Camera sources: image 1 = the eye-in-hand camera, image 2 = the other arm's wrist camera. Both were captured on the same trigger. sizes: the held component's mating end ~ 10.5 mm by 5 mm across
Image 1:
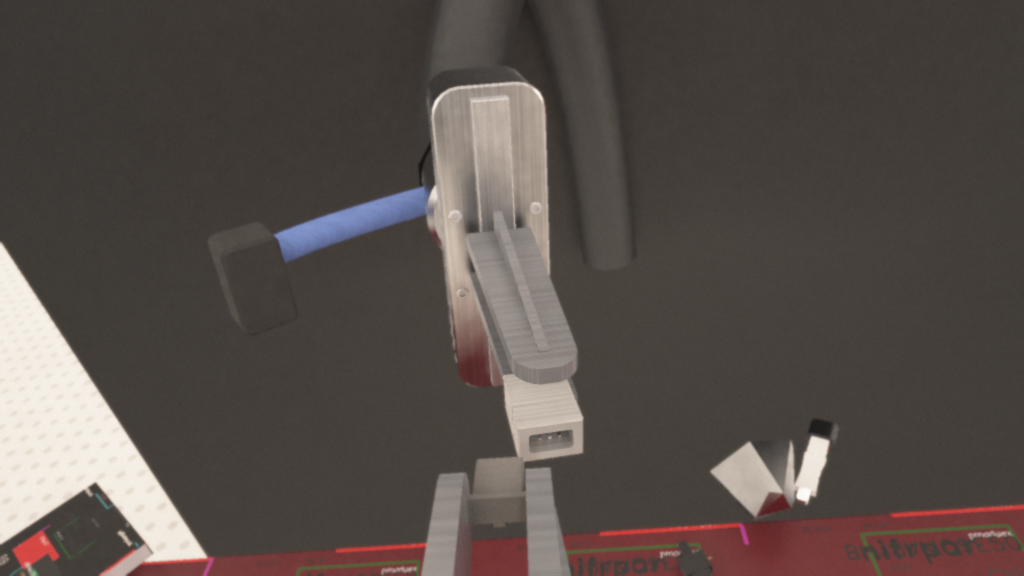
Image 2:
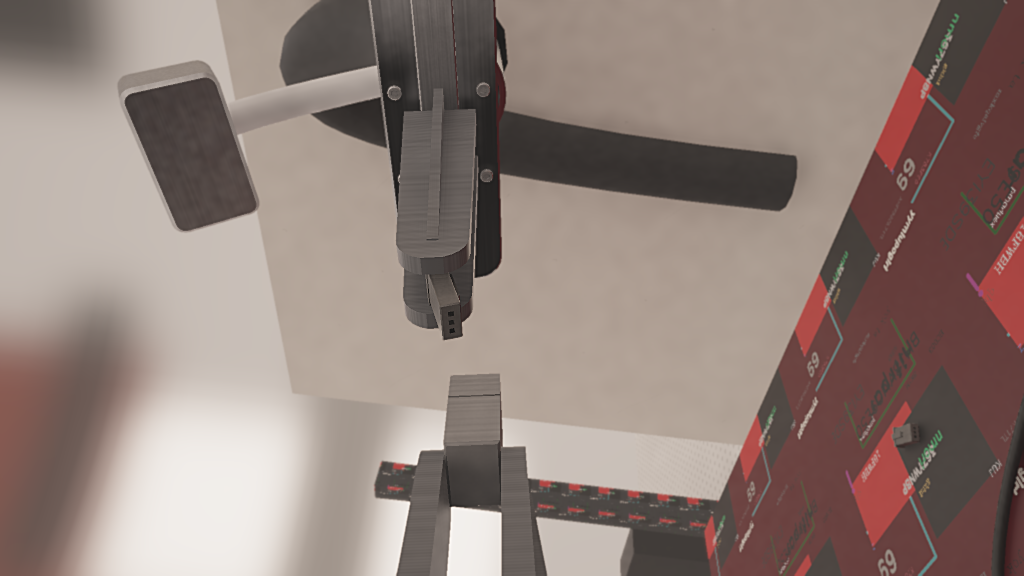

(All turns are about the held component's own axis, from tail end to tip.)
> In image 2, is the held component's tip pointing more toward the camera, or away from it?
toward
